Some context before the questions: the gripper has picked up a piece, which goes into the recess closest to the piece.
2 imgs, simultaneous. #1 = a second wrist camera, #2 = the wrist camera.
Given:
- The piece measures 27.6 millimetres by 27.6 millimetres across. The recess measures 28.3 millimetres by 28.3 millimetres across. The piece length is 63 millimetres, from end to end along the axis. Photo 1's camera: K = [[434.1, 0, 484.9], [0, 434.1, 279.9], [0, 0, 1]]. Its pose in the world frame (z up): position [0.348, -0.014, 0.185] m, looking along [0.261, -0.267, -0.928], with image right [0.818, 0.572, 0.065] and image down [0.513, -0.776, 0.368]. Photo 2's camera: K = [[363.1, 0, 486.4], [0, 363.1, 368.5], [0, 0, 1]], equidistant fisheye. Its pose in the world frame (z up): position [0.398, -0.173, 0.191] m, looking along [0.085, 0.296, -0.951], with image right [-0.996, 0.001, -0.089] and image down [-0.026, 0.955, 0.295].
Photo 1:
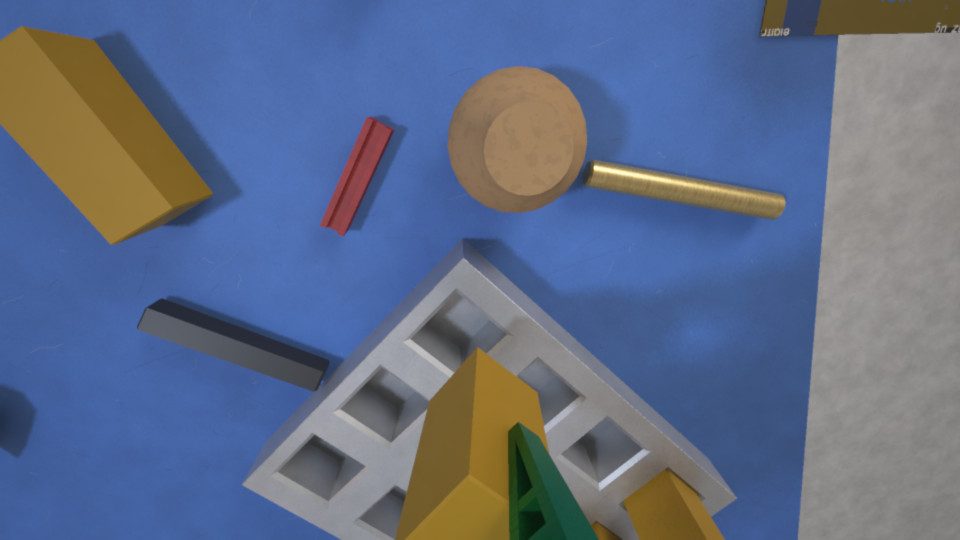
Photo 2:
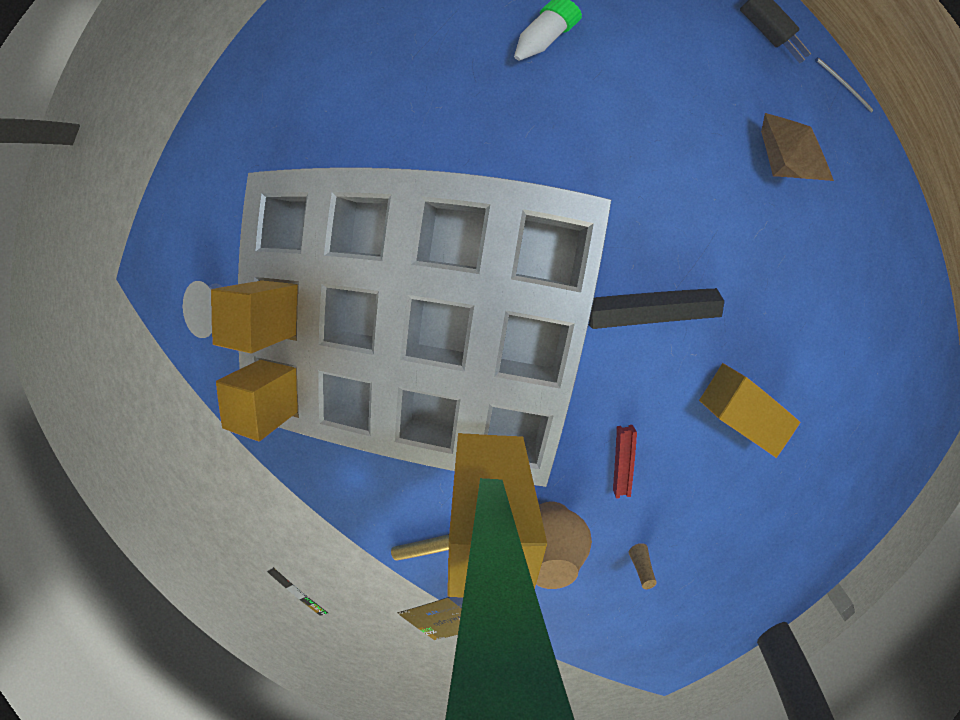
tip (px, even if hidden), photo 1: (483, 395)
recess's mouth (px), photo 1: (458, 339)
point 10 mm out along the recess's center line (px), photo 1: (459, 351)
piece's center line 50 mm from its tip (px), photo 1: (479, 502)
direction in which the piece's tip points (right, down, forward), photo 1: [0.01, -0.28, 0.96]
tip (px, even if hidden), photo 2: (488, 461)
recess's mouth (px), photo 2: (515, 438)
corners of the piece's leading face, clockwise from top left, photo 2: (459, 433), (521, 436), (514, 485), (456, 483)
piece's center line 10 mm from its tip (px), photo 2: (488, 474)
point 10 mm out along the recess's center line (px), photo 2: (515, 448)
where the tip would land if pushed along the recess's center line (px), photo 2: (492, 433)
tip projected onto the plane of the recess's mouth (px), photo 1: (479, 356)
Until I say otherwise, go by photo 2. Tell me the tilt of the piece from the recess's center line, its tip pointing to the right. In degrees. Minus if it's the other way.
-7
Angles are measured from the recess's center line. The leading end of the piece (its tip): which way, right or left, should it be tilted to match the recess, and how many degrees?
Right, 7°
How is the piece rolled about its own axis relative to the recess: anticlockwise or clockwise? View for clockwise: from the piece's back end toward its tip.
anticlockwise
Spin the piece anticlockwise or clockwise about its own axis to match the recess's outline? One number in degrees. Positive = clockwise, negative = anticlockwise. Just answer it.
4
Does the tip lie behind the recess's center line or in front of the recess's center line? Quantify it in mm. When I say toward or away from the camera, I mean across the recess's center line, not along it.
in front, 1 mm
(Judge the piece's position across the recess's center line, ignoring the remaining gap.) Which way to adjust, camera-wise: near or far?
Far.
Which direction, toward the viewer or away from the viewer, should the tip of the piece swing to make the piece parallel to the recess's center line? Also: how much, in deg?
away, 1°
